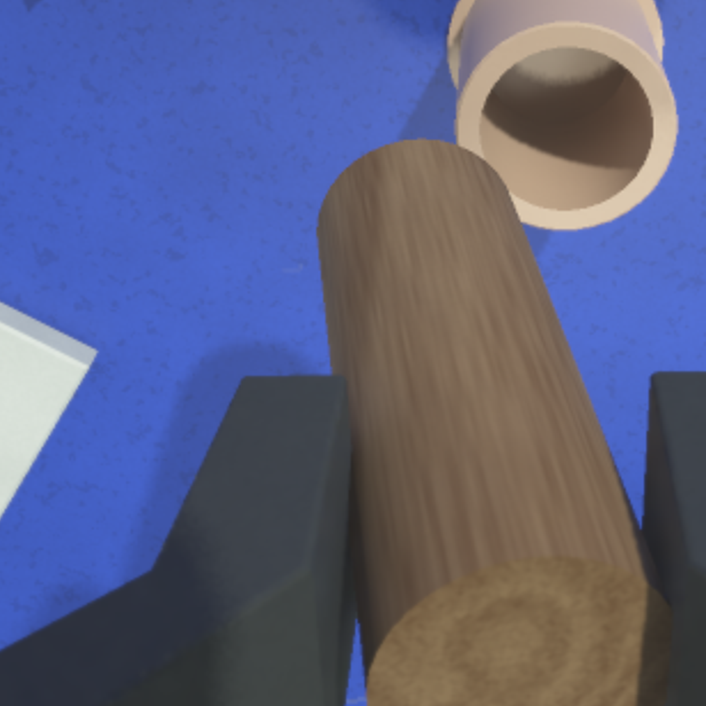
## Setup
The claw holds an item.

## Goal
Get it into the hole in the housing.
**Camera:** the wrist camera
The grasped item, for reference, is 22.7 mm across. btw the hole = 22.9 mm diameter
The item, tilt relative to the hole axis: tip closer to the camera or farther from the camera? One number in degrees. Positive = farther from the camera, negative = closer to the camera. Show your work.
Tip at [417, 230]
50 mm back along its center line: [487, 516]
If it were straight, that would be at [385, 498]
The difference has a component of 24.6 px farther from the camera
At about 9.97 px/mm, that's 24.6 / 9.97 = 2.5 mm
Its back end leans asin(2.5 / 50) = 3° that way, so its tip points closer to the camera
Answer: -3
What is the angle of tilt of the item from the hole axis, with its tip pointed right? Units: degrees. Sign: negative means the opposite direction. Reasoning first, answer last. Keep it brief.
Tip at [417, 230]
50 mm back along its center line: [487, 516]
If it were straight, that would be at [385, 498]
The difference has a component of 100.3 px right
At about 12.37 px/mm, that's 100.3 / 12.37 = 8.1 mm
Its back end leans asin(8.1 / 50) = 9° that way, so its tip points left
Answer: -9
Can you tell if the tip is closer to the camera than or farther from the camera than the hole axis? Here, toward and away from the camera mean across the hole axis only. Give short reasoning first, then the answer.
Tip at [417, 230], hole at [566, 131]
Gap along the axis ≈ 26.8 mm
Pushed straight in, it lands at [427, 142]
Its miss has a component of 11.0 px farther from the camera
Scale that way ≈ 7.12 px/mm
Offset = 11.0 / 7.12 = 1.5 mm
Answer: Farther
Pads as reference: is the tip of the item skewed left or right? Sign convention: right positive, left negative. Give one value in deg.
-9
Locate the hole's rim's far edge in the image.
[565, 210]
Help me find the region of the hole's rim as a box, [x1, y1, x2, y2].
[479, 47, 653, 210]
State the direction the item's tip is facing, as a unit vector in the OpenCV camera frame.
[-0.19, -0.50, 0.85]
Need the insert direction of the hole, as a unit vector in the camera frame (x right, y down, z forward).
[-0.03, -0.46, 0.89]
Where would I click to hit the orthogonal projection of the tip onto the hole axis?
[578, 217]
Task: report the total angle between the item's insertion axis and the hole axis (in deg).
10°
